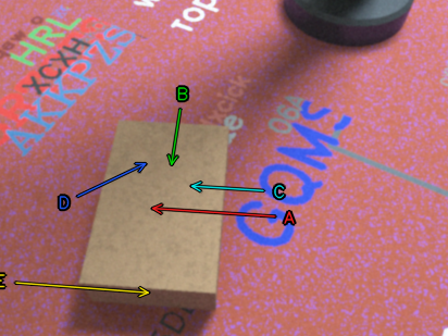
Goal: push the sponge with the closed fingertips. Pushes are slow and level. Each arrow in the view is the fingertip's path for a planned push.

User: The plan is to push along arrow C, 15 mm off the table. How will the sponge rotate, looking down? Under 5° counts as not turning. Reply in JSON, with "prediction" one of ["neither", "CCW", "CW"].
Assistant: {"prediction": "CCW"}
